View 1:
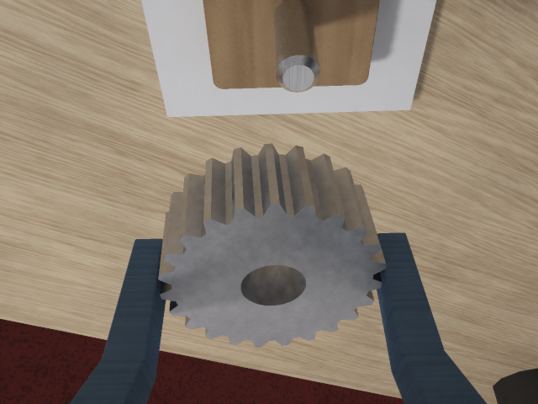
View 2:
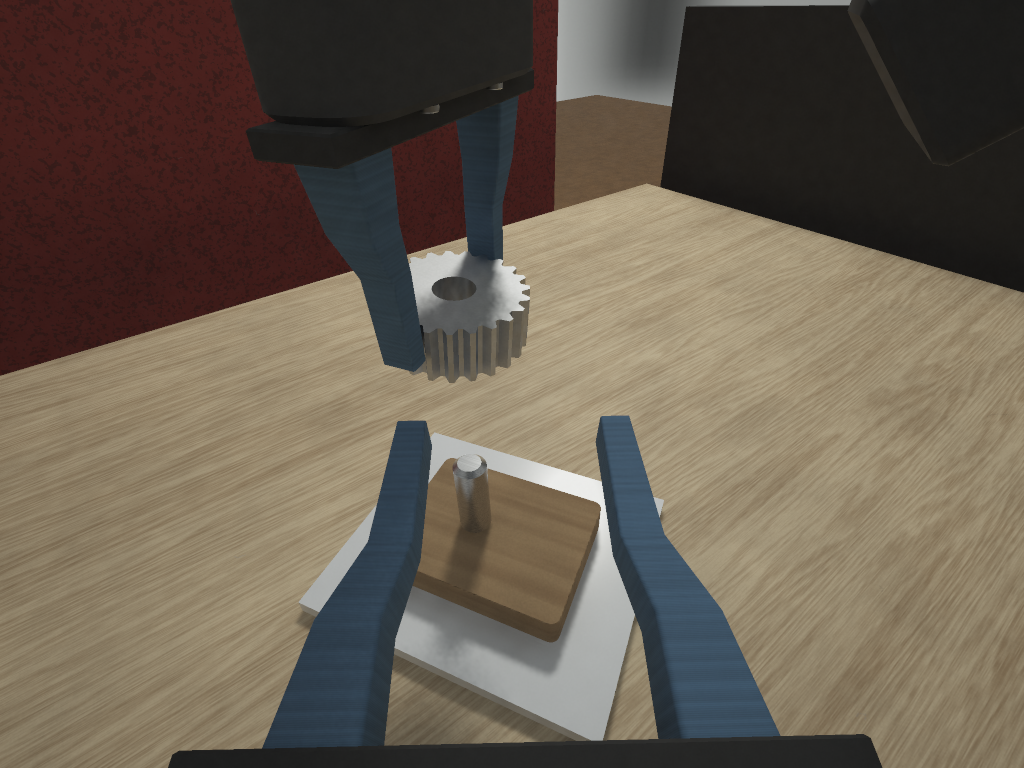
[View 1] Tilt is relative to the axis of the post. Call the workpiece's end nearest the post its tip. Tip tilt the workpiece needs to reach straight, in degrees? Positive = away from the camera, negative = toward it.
-6°
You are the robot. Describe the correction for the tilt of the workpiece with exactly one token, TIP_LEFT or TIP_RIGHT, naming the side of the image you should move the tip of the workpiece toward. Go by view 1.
TIP_RIGHT
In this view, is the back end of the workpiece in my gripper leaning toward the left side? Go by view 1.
No
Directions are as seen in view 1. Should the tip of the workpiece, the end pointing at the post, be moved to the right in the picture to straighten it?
Yes
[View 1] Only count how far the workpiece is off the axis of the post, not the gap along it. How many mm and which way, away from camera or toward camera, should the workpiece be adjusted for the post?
5.4 mm toward the camera.
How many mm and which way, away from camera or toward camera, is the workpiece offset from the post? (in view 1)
5.4 mm away from the camera.
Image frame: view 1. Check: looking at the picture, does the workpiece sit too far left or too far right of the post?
Too far left
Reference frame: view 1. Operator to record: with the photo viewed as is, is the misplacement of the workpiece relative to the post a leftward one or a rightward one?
Leftward
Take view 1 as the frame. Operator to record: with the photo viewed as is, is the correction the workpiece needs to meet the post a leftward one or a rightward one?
Rightward
